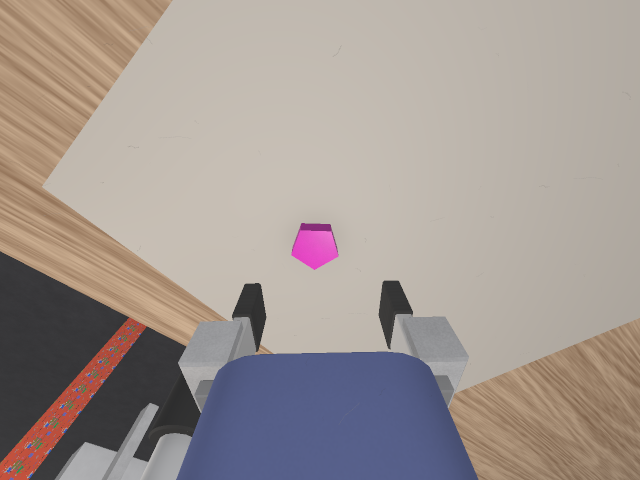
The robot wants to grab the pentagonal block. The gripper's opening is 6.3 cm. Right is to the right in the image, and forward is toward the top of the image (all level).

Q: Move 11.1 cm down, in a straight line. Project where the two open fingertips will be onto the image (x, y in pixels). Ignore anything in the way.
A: (286, 219) and (354, 217)

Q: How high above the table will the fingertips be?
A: -1.0 cm

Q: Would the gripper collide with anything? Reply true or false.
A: true
